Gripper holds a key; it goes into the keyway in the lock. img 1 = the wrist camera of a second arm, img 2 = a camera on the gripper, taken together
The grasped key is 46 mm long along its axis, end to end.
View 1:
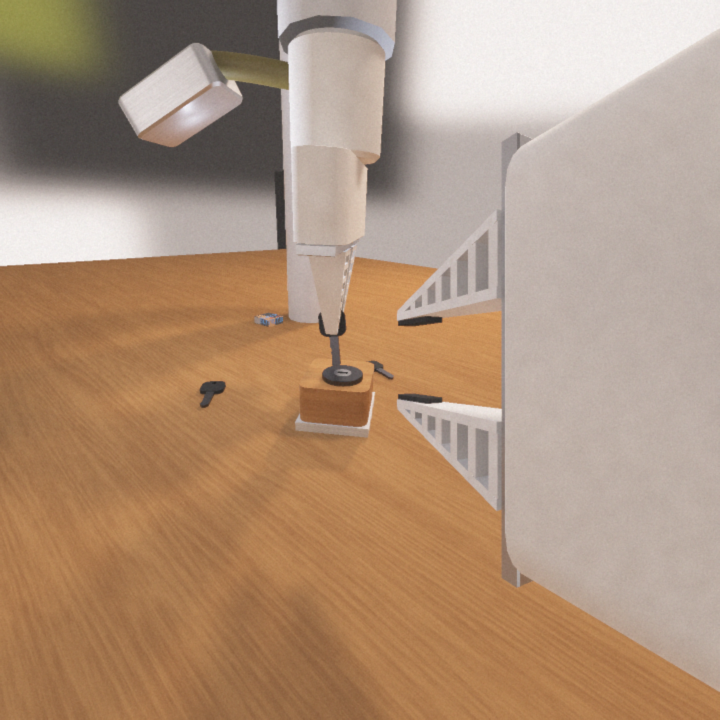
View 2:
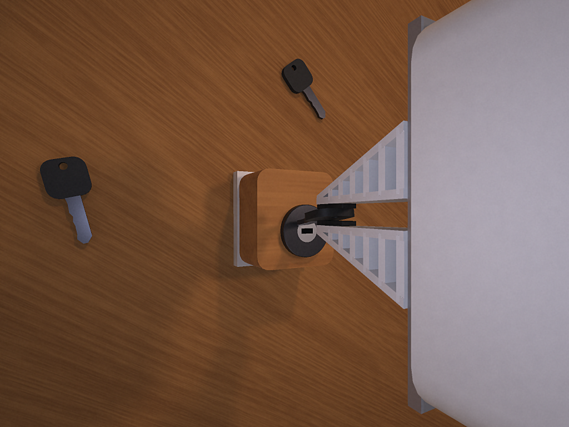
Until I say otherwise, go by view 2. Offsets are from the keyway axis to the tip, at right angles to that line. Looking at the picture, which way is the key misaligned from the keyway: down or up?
Up

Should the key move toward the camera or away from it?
away

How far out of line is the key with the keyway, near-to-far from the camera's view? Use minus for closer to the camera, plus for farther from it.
-6.1 mm

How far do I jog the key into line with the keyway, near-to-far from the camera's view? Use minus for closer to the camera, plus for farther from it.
+6.1 mm

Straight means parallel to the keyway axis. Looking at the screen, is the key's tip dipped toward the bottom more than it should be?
Yes

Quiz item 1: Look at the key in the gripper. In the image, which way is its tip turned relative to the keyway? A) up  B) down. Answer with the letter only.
B

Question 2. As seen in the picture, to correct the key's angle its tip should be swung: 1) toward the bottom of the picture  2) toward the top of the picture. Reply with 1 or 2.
2

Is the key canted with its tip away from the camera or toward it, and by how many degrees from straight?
Tip away from the camera, 7.9°
